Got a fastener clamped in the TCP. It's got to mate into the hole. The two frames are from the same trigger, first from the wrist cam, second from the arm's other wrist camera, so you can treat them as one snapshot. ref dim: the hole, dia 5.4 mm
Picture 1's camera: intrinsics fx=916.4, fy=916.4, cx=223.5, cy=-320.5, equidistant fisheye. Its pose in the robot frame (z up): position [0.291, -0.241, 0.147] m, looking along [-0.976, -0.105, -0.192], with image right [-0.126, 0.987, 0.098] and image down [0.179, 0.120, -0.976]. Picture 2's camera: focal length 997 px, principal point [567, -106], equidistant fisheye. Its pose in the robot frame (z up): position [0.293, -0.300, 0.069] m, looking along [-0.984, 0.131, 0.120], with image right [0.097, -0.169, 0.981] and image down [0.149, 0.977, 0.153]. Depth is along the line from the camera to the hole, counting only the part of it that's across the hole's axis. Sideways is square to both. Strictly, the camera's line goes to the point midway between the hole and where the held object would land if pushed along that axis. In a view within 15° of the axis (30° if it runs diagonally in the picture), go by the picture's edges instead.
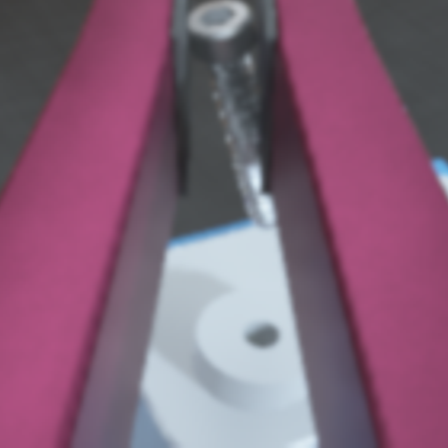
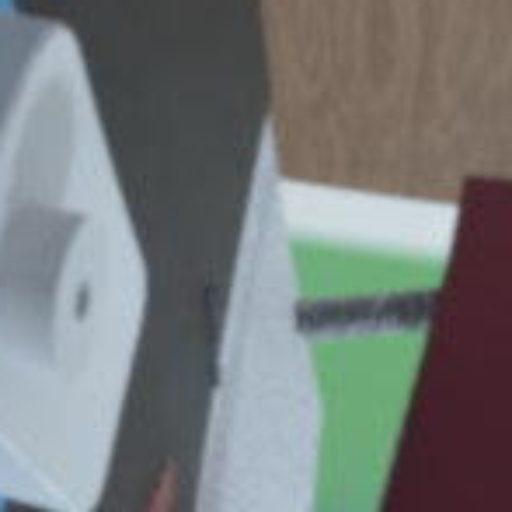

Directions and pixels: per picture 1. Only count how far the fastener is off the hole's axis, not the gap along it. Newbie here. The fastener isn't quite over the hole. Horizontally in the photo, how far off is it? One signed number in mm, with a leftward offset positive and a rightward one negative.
+2.1 mm
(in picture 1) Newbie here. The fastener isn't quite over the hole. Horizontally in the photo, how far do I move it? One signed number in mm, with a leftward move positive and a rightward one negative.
-2.1 mm
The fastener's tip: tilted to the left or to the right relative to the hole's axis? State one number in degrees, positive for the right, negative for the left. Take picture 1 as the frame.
+17.2
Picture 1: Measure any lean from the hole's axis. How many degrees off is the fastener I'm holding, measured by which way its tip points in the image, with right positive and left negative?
17.2°
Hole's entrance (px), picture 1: [261, 334]
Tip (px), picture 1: [269, 216]
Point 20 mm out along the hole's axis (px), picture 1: [280, 245]
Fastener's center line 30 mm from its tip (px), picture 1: [221, 35]
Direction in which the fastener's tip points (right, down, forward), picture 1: [0.21, 0.96, 0.18]
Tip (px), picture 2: [299, 320]
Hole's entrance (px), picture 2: [83, 298]
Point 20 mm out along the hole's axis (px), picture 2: [257, 334]
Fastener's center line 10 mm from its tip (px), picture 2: [389, 312]
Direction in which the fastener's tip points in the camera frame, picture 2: [-0.99, 0.14, -0.04]
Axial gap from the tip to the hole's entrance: 24.3 mm
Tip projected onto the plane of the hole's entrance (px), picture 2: [85, 278]
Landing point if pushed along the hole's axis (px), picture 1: [248, 327]
